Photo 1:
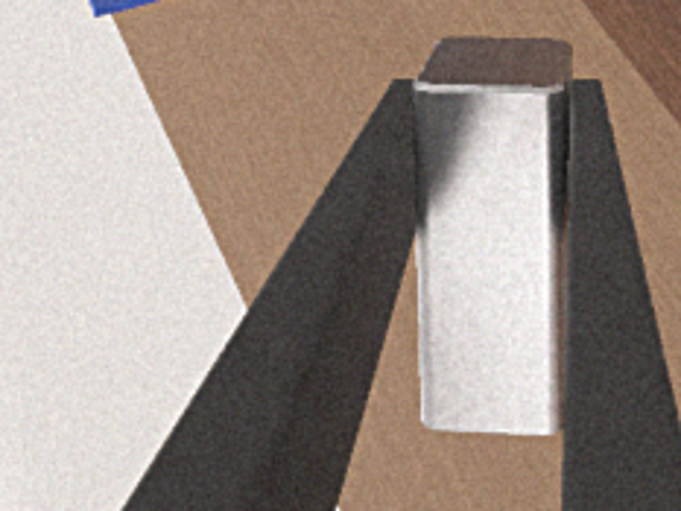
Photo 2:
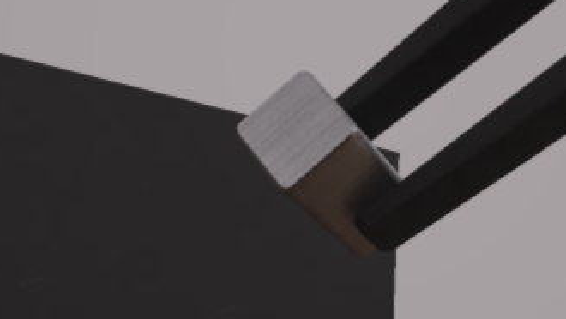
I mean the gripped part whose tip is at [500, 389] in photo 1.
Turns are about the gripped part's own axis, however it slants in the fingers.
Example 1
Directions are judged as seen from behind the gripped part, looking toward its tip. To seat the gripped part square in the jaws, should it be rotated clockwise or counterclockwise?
Counterclockwise
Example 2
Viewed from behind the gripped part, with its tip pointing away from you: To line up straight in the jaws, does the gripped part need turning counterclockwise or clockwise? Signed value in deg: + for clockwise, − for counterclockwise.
-4.1
